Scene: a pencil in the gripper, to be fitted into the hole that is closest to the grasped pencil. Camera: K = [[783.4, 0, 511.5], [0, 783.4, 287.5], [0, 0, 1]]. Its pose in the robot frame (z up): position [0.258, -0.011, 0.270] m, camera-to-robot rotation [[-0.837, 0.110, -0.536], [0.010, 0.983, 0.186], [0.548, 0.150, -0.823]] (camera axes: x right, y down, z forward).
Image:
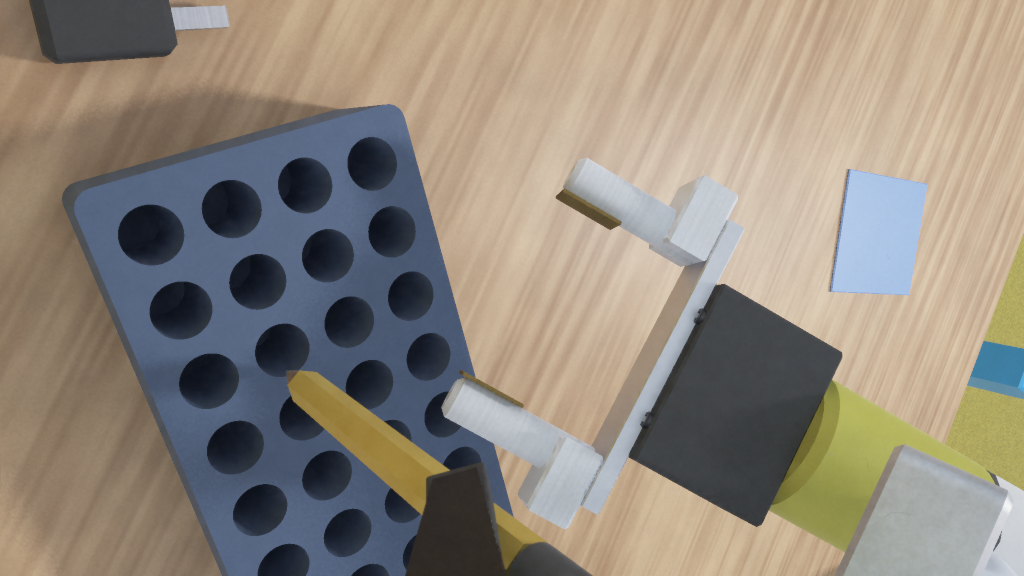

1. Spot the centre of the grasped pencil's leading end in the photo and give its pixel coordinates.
(287, 371)

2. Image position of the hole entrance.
(282, 350)

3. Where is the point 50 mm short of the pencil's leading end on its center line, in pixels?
(351, 423)

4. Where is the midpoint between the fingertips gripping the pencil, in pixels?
(468, 516)

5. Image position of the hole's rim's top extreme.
(281, 323)

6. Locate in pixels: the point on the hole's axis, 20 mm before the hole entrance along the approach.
(304, 365)

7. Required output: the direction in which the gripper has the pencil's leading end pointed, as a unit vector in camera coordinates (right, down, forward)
[-0.55, -0.17, 0.82]

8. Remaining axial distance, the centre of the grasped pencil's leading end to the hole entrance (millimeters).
4.2 mm

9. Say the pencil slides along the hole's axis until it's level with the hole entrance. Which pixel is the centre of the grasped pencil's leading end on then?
(282, 368)

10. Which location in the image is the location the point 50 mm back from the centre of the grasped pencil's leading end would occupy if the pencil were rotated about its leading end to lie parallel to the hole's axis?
(350, 420)

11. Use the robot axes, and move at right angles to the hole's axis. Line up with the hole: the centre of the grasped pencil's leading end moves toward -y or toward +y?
-y

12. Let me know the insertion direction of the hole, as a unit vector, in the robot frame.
[0.00, 0.00, -1.00]

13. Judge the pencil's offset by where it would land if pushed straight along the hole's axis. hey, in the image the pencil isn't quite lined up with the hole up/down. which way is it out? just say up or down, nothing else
down

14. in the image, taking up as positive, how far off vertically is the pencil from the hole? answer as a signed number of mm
-5.6 mm

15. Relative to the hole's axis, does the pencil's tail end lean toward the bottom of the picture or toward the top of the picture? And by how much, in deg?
Down, 1°

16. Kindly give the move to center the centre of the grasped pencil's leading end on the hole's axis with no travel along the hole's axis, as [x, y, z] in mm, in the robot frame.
[-0.3, -5.6, 0.0]

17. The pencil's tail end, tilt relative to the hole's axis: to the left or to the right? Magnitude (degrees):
0°

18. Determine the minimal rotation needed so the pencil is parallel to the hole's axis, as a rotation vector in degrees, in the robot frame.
[1, 0, 0]

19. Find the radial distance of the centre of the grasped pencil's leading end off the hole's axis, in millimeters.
5.6 mm

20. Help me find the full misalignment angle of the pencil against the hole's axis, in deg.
1°
